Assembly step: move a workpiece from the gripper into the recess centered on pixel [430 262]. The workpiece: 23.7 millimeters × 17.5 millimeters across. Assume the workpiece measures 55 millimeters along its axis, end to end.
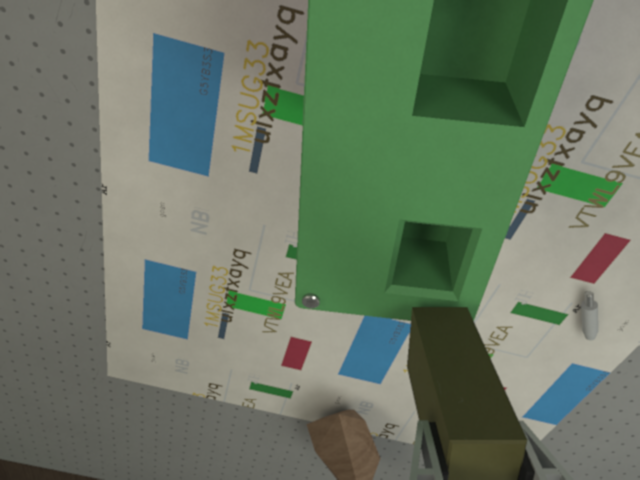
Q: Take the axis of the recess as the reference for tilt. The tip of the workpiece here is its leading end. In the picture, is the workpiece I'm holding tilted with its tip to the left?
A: Yes

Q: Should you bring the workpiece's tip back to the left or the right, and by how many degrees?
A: The right, 8.0°

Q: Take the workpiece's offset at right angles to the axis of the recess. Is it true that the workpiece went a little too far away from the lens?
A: Yes

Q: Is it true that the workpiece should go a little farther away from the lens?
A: No

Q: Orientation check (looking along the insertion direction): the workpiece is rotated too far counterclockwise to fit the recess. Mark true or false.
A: True

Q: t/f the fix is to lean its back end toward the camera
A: false

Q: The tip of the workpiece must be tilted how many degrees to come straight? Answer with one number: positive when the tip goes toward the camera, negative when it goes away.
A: +12.3°

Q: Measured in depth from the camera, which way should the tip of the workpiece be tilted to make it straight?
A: Toward the camera
